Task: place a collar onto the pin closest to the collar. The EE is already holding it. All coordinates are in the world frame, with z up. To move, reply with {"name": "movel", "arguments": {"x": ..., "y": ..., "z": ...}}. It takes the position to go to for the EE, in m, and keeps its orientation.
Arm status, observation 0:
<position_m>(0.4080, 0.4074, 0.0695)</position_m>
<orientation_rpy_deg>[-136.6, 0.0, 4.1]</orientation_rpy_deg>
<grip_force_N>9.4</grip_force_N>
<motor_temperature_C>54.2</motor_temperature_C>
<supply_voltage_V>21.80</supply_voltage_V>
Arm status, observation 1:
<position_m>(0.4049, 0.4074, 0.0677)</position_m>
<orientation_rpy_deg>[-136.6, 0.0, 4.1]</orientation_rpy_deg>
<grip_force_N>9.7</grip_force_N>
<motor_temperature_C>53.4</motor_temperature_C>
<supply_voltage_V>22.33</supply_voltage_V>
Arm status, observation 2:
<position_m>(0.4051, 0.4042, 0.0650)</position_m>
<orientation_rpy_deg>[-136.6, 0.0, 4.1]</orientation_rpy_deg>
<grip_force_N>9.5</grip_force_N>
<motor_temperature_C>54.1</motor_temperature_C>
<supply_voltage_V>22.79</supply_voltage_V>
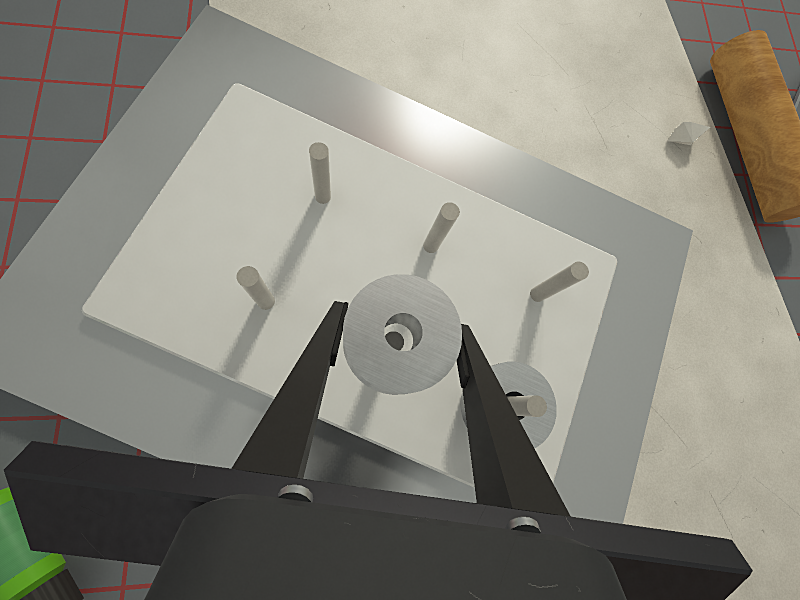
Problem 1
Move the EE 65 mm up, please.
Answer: {"name": "movel", "arguments": {"x": 0.4051, "y": 0.4042, "z": 0.1300}}
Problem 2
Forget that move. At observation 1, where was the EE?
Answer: (0.4049, 0.4074, 0.0677)
